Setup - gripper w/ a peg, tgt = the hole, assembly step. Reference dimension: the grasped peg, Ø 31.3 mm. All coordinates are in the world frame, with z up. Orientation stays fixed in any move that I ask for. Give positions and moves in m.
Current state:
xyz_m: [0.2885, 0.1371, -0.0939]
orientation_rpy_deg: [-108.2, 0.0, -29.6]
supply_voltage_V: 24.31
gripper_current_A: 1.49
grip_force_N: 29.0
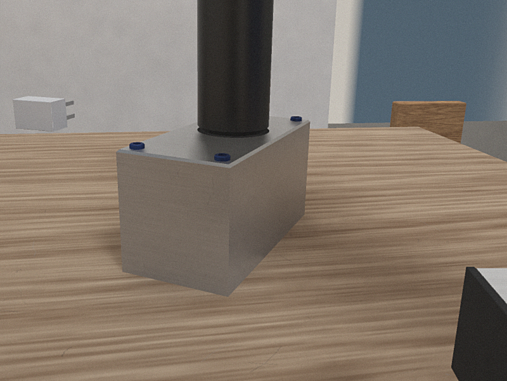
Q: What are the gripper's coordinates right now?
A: [0.2885, 0.1371, -0.0939]
